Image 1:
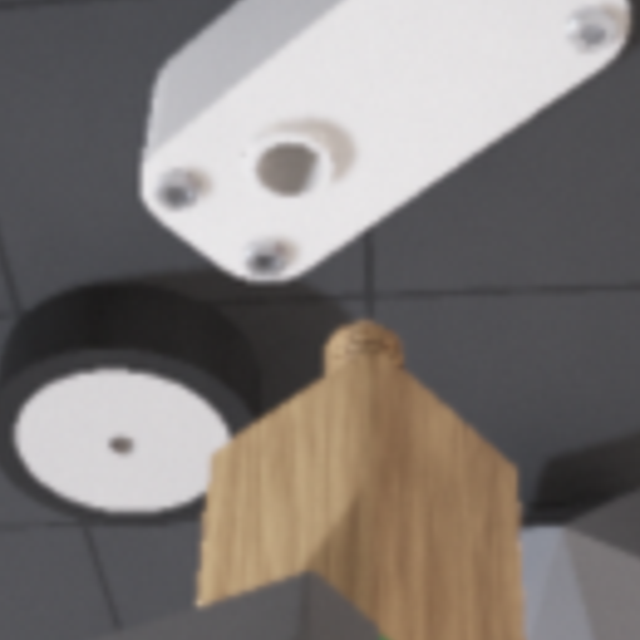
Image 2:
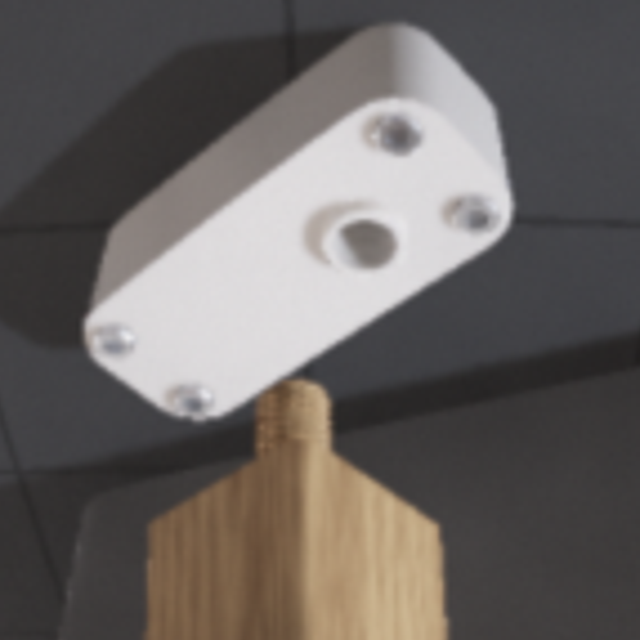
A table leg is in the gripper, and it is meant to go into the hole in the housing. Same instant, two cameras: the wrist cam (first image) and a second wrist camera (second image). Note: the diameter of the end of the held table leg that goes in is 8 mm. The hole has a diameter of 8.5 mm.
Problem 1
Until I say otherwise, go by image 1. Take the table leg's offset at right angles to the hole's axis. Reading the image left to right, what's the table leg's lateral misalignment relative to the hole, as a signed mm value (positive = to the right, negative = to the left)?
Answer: +7.9 mm
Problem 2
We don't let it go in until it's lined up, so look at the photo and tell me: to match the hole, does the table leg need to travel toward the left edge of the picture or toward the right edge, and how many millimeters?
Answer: Toward the left edge, 7.9 mm
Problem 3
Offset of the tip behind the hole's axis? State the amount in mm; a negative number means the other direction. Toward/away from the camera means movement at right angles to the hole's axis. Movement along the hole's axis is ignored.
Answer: +1.0
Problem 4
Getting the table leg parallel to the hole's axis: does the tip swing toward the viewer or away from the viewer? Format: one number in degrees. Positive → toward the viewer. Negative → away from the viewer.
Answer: +4
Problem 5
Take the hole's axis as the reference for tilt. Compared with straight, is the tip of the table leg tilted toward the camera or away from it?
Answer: The tip is tilted 4° away from the camera.
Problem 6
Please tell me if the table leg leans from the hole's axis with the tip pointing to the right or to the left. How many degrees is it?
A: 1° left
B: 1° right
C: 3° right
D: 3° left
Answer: C
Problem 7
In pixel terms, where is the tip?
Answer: (365, 349)
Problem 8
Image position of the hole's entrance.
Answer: (289, 169)
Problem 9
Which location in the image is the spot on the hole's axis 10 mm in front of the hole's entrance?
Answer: (289, 222)
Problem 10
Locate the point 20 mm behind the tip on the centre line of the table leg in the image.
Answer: (363, 491)
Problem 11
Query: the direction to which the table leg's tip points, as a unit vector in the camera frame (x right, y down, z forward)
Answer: [0.02, -0.71, 0.70]
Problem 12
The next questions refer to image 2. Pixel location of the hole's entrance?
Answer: (364, 245)
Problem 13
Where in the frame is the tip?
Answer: (293, 402)
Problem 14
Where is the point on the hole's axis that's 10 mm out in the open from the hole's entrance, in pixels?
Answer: (365, 294)
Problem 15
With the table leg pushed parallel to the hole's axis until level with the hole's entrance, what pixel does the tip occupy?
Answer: (302, 238)
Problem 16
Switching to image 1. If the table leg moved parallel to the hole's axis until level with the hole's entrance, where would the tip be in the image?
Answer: (355, 174)
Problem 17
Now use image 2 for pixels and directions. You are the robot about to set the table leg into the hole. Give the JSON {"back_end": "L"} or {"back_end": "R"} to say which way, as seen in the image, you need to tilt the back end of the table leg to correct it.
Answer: {"back_end": "L"}
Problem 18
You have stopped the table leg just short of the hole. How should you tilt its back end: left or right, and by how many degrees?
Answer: Left, 3°
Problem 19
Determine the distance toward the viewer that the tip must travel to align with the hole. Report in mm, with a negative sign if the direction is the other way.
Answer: -0.9
